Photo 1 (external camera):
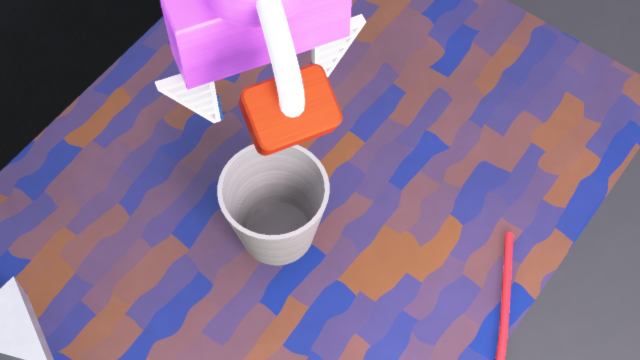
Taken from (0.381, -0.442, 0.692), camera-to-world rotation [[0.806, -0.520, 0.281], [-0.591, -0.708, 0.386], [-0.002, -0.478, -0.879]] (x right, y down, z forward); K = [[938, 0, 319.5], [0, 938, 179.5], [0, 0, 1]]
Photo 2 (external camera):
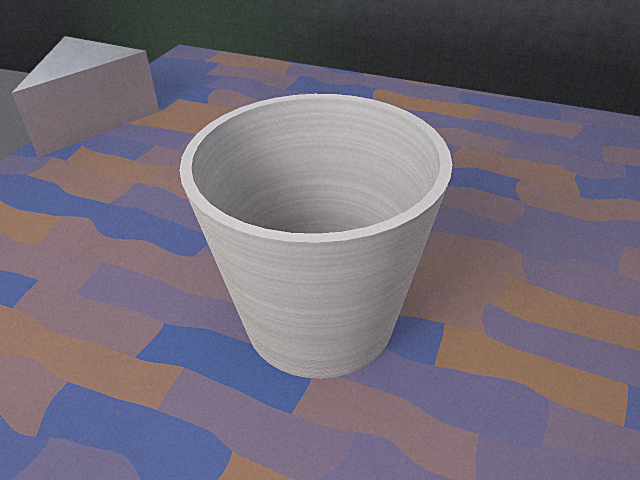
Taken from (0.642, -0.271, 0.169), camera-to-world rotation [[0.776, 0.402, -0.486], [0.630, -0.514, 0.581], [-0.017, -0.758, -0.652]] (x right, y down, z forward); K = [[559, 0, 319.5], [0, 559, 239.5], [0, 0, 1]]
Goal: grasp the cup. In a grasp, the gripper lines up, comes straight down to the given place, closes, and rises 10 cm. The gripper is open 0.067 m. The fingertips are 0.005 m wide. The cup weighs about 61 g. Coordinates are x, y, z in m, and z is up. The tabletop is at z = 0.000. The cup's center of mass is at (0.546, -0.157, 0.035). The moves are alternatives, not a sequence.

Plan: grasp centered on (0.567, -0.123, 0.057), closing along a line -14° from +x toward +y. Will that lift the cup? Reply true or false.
false

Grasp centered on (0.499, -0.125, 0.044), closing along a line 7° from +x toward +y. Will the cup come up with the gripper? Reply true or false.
false
